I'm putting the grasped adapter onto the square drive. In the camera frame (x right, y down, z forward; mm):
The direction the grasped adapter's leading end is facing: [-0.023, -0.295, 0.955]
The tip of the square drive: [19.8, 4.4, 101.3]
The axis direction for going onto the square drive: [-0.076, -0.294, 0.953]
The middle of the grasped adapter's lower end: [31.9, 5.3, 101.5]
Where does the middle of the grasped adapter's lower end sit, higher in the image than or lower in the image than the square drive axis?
lower
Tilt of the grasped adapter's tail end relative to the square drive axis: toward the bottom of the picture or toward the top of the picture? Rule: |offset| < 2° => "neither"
neither
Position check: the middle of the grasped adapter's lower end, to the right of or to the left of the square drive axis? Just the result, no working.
right
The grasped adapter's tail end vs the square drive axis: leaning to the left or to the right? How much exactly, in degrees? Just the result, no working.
3.1° left
